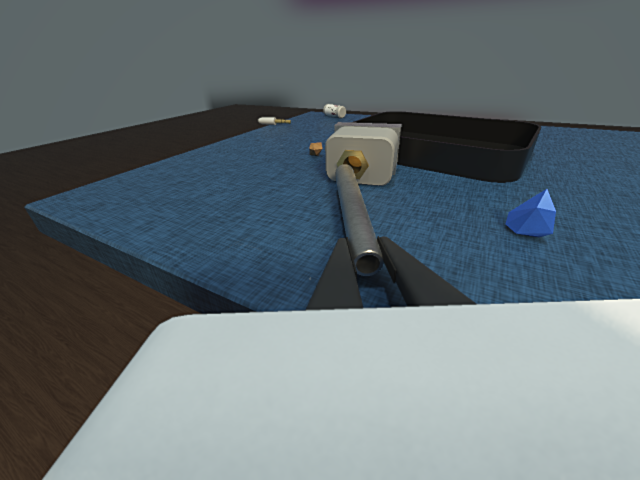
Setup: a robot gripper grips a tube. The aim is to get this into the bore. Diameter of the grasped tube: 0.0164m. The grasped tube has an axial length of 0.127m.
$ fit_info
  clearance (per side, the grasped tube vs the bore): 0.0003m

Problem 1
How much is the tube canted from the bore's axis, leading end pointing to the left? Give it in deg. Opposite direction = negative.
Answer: 19
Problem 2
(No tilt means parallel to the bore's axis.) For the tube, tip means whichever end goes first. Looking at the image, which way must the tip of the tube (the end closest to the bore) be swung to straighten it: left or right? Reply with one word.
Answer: right
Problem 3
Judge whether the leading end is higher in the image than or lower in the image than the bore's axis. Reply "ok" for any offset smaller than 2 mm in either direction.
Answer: lower
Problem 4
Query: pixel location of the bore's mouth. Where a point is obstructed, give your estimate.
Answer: (352, 165)
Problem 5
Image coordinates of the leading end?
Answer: (344, 173)
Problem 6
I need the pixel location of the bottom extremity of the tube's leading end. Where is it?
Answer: (343, 182)
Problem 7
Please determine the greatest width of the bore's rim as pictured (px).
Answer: 19 px
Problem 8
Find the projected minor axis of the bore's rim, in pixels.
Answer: 18 px
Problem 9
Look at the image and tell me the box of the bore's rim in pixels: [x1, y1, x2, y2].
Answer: [343, 155, 361, 174]
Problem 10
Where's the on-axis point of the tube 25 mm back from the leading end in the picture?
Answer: (347, 184)
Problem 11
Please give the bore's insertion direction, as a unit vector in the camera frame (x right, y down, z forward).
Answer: [0.31, -0.51, 0.80]
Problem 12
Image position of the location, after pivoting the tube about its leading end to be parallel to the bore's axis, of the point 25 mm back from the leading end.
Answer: (336, 184)
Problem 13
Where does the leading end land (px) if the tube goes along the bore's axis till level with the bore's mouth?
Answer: (347, 168)
